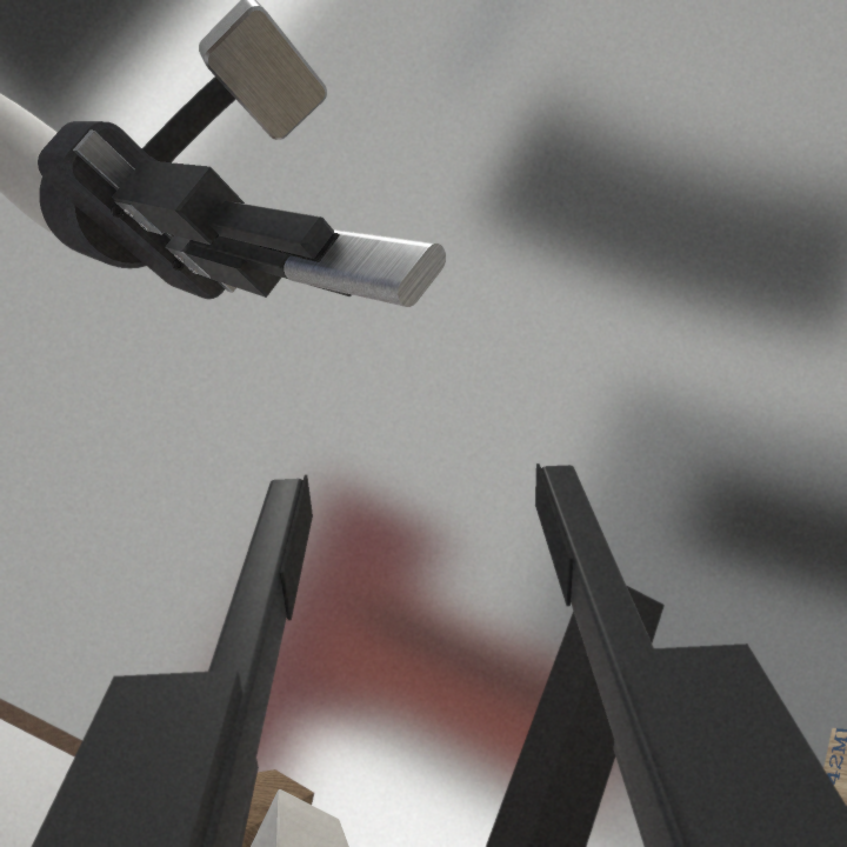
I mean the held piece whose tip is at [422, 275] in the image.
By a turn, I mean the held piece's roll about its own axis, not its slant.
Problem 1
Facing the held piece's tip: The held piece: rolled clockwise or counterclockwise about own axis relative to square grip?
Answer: Clockwise

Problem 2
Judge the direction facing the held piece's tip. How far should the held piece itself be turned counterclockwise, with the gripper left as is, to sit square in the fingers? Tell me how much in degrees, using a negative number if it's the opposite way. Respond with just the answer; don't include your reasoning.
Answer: 5
